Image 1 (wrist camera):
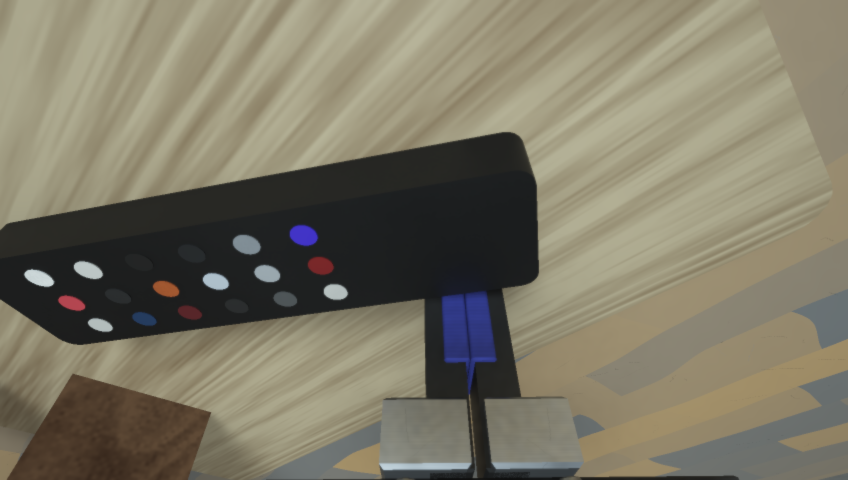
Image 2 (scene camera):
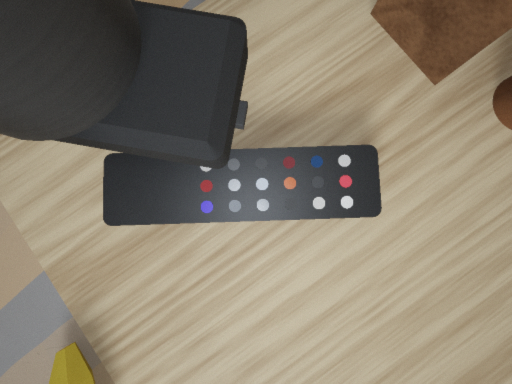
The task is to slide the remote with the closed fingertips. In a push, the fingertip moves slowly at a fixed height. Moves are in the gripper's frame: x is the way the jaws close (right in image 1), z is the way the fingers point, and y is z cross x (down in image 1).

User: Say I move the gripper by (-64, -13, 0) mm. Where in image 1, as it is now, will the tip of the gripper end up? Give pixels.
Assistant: (262, 275)

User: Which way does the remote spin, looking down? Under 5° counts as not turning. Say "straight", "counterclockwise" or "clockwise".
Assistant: straight
